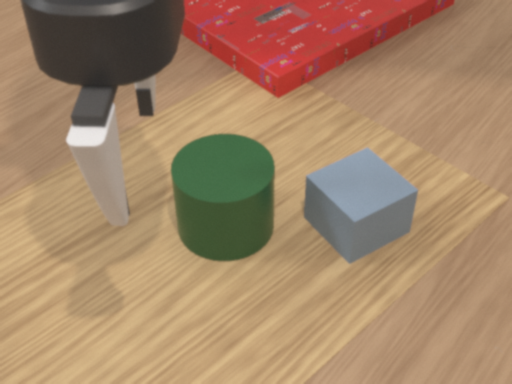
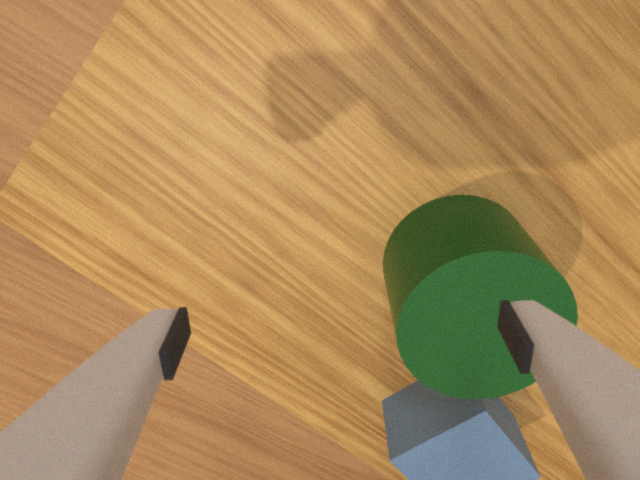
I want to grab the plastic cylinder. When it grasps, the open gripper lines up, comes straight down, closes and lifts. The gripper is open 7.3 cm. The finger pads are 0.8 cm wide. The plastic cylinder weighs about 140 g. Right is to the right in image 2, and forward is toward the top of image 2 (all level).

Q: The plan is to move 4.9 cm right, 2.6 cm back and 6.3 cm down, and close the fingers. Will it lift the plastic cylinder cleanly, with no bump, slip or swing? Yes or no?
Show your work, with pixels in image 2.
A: Open fingertips: (372, 280) and (573, 275)
Their height above the table: 3.3 cm
Way in: clear.
The fingers overlap it by 1.7 cm from their tips.
Width at the pads: 5.9 cm
Once gripped, the pads press on it about 15° from head-on.
Weight: about 140 g
Center of mass: (468, 292), 1.1 cm horizontally from the middle of where it's gripped
The pads can hold that.
Answer: Yes

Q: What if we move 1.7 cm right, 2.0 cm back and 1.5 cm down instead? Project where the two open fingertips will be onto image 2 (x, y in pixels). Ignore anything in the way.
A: (269, 350) and (532, 345)

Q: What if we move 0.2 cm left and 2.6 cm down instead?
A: (204, 267) and (463, 260)

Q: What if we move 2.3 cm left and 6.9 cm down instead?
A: (172, 208) and (376, 202)

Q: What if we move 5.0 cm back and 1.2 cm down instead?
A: (217, 435) and (461, 431)

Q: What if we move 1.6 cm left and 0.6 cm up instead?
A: (113, 333) and (434, 327)

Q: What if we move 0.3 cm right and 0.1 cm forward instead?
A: (201, 316) and (511, 310)

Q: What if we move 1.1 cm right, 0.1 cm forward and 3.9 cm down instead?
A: (255, 243) and (497, 237)
